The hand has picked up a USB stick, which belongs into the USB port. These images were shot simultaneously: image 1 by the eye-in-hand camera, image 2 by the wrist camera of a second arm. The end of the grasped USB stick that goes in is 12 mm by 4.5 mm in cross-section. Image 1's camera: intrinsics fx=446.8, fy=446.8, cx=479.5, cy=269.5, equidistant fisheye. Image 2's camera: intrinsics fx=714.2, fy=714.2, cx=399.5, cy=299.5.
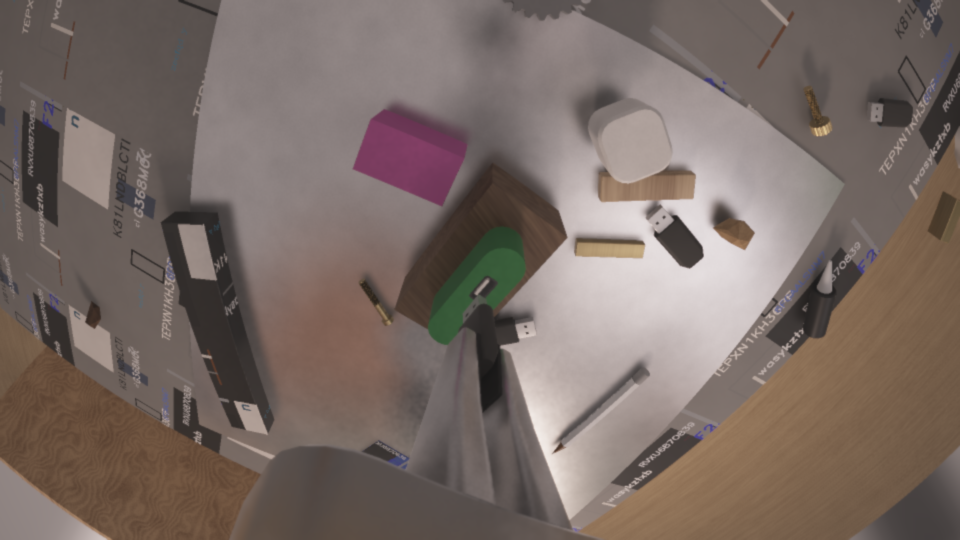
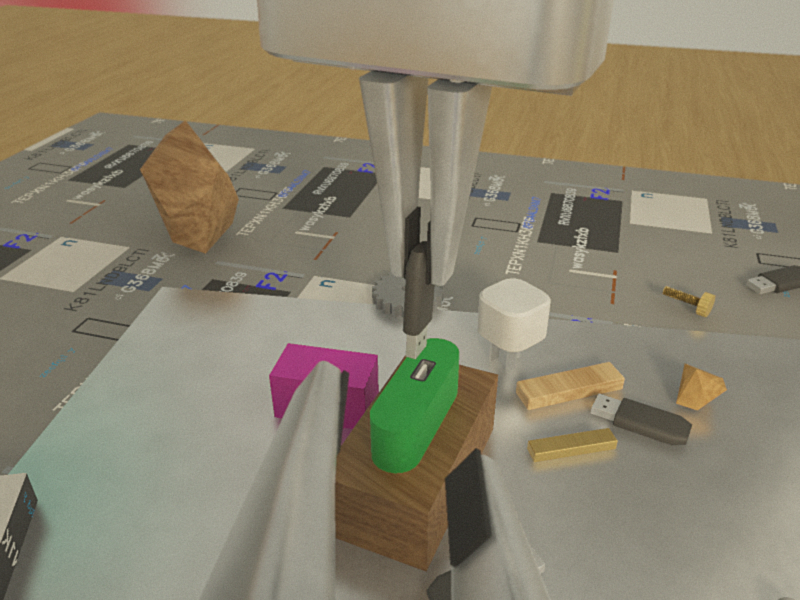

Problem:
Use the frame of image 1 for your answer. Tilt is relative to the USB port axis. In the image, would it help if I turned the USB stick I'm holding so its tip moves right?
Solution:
Yes
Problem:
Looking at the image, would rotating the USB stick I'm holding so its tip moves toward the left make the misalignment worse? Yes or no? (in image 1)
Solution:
Yes
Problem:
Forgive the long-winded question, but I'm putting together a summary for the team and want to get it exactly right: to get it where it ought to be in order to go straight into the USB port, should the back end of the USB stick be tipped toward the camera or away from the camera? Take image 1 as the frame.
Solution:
Away
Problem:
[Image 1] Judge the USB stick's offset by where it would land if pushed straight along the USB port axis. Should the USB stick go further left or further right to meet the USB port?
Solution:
right
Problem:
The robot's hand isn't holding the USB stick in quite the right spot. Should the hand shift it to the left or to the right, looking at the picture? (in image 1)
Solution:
It should shift it to the right.
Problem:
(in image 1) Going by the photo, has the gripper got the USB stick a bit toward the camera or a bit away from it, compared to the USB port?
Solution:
A bit away from the camera, 2 mm.
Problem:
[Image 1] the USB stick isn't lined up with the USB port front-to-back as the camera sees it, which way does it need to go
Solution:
forward, toward the camera
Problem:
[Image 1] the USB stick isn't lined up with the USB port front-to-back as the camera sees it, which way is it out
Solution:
back, away from the camera
